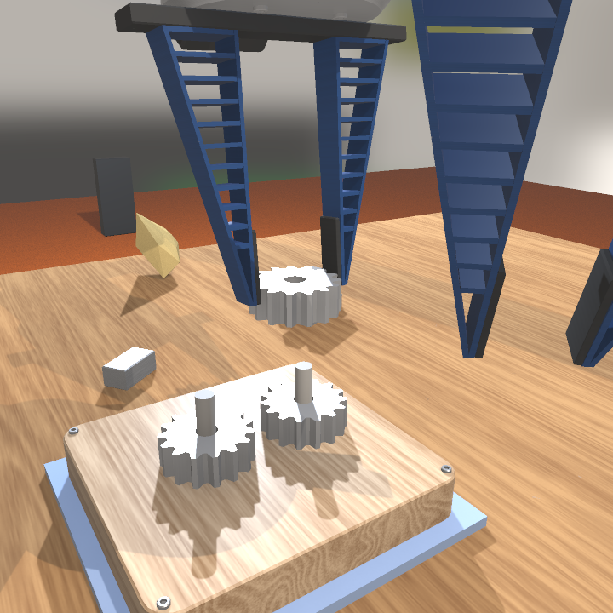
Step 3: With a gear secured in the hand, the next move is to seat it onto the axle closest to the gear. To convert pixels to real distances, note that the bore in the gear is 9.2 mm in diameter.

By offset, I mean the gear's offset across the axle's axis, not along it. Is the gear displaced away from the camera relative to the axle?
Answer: Yes
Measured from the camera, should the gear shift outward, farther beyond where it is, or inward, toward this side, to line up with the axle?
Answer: Inward
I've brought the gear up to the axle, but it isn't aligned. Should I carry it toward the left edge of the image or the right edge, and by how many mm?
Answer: The right edge, 4 mm
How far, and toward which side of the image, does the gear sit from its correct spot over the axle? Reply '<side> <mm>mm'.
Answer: left 4mm
